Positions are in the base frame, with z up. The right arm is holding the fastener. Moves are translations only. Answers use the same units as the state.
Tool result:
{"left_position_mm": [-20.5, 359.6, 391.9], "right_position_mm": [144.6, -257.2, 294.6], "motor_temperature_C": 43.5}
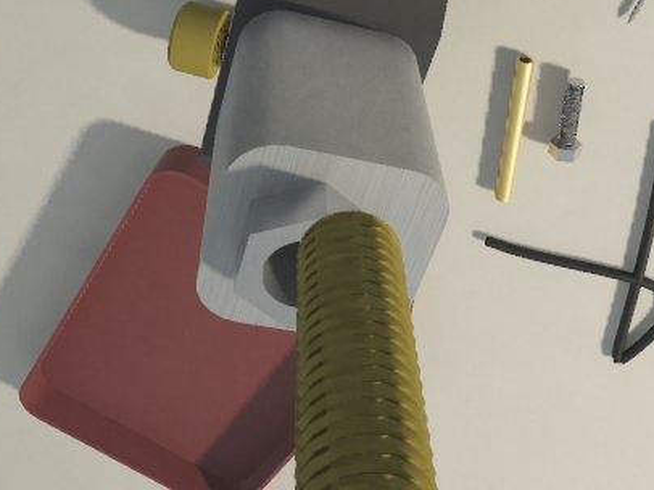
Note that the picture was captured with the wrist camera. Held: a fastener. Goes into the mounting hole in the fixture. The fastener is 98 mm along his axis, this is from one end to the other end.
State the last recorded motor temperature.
43.5 C
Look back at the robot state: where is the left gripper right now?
[-20.5, 359.6, 391.9]
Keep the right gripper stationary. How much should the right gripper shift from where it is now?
[0.0, 0.0, 0.0]
